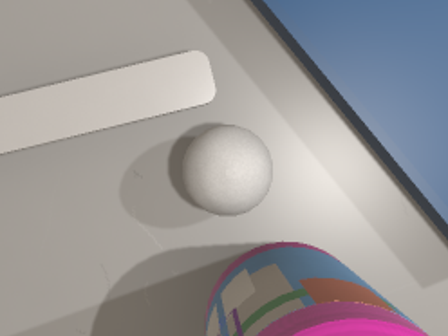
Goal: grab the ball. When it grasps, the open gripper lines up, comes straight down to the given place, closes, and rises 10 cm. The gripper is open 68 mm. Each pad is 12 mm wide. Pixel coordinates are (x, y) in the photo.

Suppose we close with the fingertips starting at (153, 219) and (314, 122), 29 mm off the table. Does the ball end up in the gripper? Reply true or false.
false
